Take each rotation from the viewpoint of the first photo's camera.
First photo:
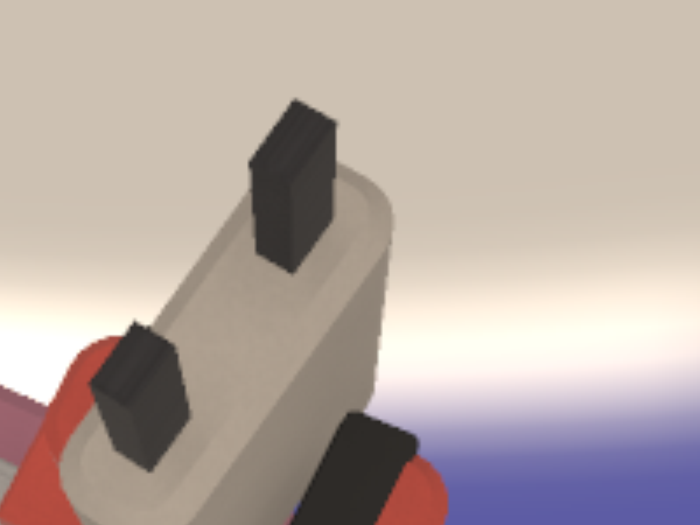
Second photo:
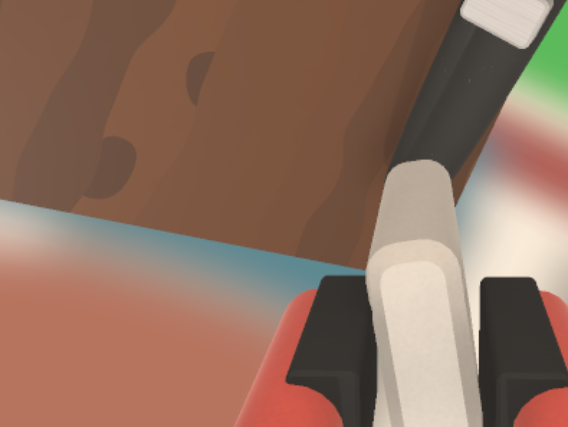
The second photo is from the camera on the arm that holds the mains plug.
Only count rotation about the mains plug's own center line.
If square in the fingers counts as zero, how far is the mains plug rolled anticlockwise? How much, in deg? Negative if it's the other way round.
-9
